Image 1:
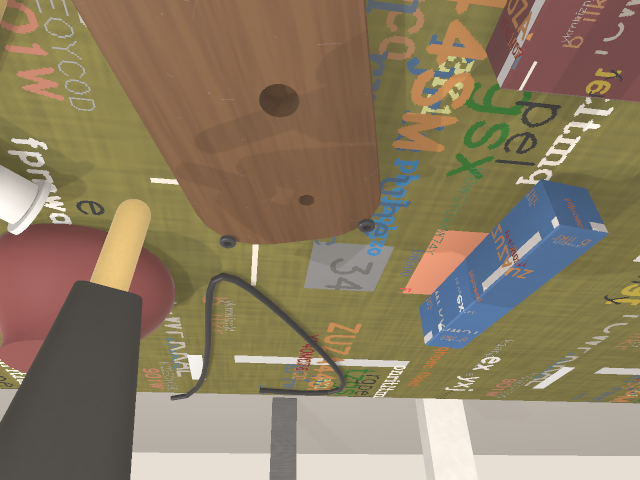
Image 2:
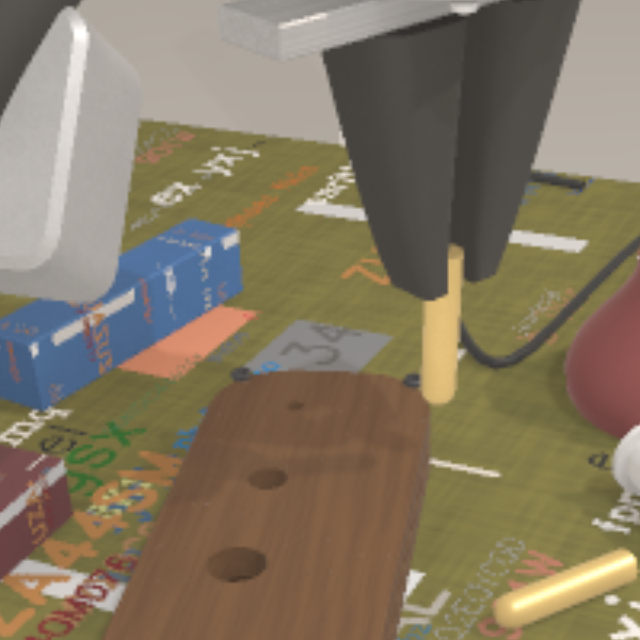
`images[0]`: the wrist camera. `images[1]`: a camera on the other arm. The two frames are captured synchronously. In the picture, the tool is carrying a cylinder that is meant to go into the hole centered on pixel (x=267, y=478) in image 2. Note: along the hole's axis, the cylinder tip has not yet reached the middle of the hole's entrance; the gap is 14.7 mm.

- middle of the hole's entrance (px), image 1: (279, 101)
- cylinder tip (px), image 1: (137, 203)
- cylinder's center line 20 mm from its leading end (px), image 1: (115, 269)
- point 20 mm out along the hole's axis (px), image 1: (276, 160)
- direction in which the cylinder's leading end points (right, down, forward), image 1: [0.02, -0.79, 0.61]
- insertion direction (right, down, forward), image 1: [-0.02, -0.81, 0.59]
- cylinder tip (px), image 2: (437, 402)
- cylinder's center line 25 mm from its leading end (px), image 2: (442, 301)
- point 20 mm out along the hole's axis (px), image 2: (261, 401)
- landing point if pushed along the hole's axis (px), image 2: (437, 458)
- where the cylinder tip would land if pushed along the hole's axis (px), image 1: (149, 161)

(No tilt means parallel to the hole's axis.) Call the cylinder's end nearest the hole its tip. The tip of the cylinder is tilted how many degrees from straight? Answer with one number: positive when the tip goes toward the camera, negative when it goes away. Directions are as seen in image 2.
-2°

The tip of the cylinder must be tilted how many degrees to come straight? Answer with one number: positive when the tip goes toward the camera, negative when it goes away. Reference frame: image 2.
+2°

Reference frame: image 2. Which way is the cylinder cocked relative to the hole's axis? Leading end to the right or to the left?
left

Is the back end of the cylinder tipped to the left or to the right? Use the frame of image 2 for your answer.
right

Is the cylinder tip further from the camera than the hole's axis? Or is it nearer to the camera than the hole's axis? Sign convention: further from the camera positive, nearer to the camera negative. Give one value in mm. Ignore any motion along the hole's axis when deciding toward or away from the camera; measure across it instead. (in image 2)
6.7

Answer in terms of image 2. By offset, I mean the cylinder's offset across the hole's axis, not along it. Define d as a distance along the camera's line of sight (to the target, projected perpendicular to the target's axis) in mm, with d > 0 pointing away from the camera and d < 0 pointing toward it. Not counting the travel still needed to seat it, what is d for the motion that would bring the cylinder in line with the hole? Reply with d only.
-6.7
